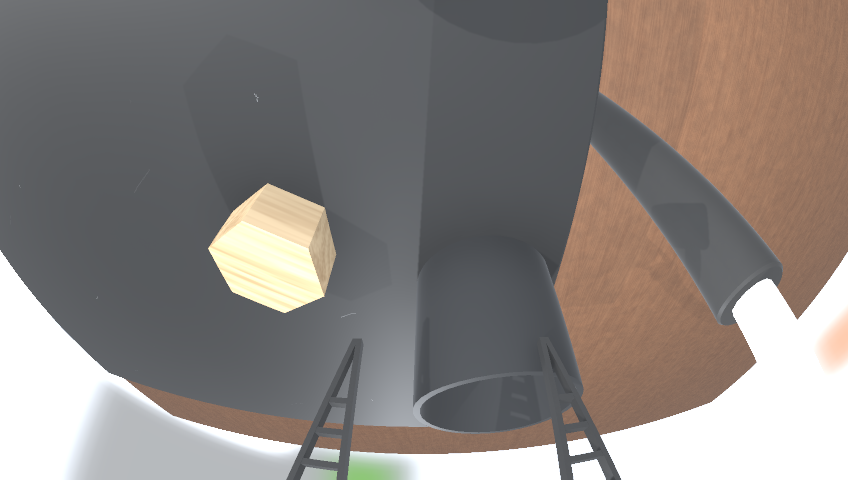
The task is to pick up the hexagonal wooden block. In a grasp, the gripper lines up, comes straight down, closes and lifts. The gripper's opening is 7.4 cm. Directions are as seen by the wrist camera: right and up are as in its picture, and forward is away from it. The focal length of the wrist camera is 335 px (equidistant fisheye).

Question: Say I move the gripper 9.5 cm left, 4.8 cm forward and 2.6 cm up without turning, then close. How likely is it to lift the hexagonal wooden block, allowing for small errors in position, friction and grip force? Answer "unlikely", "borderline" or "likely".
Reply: likely

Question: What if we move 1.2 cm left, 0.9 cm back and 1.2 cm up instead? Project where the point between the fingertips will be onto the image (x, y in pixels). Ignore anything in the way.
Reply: [423, 321]

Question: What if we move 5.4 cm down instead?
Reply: [449, 450]
